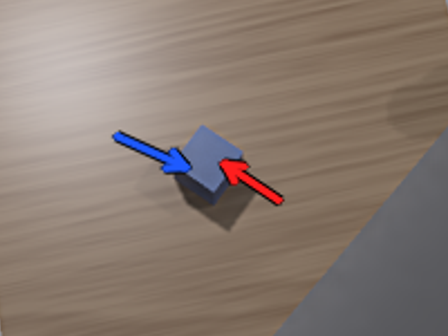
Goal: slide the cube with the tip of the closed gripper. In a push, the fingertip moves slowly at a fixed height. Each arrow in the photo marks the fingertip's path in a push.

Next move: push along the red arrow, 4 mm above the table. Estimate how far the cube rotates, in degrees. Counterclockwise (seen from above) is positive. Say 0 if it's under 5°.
31
